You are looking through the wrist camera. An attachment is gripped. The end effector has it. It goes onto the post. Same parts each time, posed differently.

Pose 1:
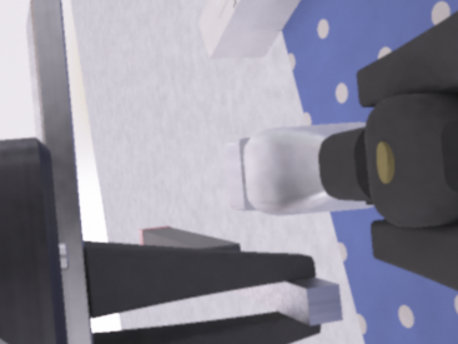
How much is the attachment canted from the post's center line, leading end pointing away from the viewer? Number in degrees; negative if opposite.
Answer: +2.9

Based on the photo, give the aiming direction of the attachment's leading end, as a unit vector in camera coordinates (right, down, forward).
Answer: [-0.17, 0.06, 0.98]

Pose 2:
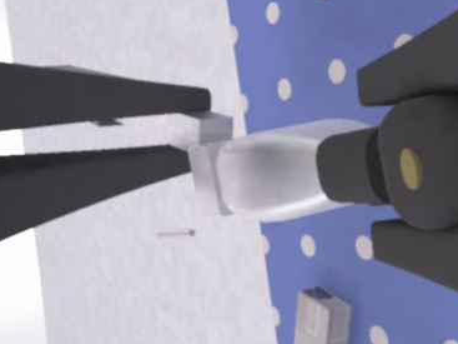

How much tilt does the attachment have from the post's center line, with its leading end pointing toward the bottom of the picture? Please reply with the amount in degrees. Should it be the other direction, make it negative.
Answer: +12.6

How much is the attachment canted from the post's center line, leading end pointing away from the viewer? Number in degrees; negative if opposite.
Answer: +6.3

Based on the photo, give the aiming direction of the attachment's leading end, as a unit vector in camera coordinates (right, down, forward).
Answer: [-0.33, 0.07, 0.94]

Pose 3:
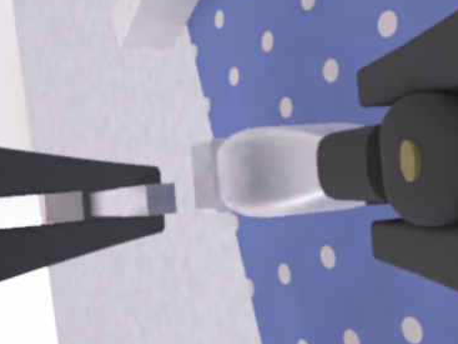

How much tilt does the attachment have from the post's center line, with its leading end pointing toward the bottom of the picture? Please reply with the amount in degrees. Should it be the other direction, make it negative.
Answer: -1.7

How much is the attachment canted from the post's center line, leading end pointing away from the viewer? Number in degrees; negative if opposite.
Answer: -1.2

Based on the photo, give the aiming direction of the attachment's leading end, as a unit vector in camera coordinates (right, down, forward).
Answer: [-0.33, 0.07, 0.94]
